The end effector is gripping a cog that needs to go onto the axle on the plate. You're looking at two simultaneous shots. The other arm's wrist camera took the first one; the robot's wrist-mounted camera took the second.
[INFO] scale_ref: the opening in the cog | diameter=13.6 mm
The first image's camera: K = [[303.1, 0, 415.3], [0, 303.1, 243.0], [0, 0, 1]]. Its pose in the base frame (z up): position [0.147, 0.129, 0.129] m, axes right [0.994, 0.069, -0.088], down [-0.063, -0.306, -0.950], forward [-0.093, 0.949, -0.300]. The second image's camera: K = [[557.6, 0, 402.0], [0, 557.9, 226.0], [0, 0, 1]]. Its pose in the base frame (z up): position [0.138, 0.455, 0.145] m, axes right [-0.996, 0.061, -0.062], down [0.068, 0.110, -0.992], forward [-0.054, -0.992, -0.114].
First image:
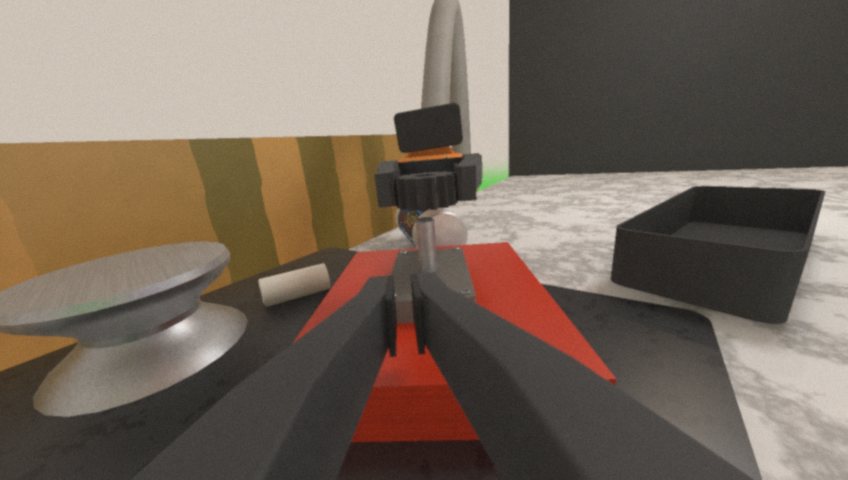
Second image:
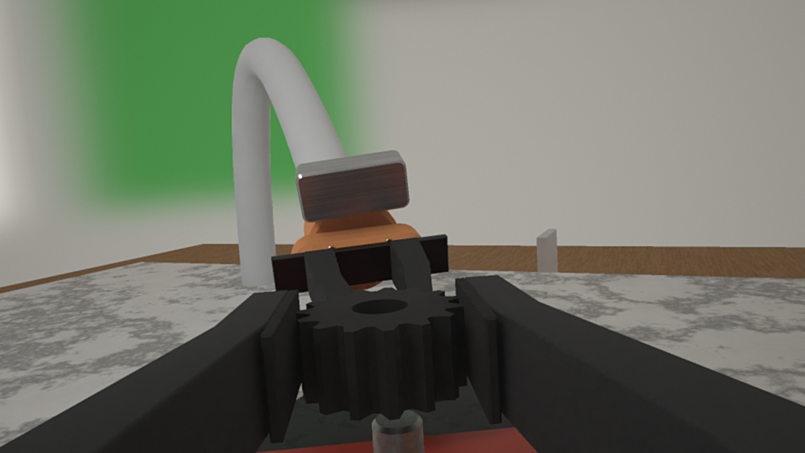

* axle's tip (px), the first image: (424, 218)
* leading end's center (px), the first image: (427, 204)
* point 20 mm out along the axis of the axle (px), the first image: (422, 188)
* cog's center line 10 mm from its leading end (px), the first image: (425, 189)
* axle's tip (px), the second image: (396, 418)
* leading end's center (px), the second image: (384, 382)
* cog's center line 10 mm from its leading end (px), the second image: (382, 342)
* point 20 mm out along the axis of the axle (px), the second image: (391, 338)
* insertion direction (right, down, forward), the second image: [0.06, 0.99, 0.11]
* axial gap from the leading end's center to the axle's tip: 9 mm
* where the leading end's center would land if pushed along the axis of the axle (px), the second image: (387, 418)
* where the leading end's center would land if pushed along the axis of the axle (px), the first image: (428, 218)
